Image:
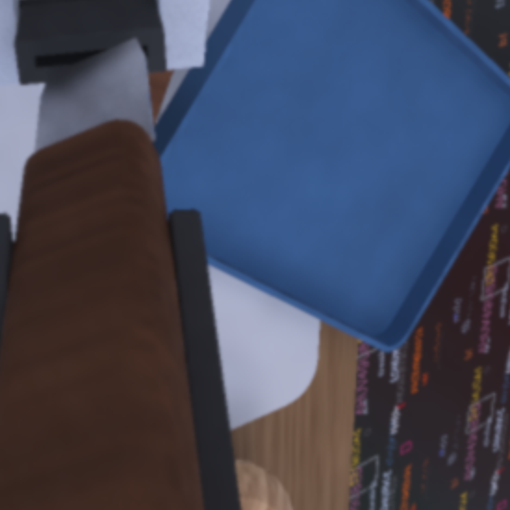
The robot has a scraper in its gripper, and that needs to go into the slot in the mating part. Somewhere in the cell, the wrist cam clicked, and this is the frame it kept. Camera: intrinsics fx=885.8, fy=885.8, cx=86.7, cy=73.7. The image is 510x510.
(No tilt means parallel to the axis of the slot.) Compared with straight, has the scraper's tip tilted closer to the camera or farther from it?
Closer to the camera.

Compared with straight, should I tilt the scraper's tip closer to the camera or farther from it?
Farther from the camera.

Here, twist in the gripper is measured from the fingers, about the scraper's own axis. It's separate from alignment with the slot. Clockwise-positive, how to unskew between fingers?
+25.3°

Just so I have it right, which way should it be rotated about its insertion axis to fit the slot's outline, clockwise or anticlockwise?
Clockwise

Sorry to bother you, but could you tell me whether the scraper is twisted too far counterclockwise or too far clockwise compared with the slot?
Counterclockwise
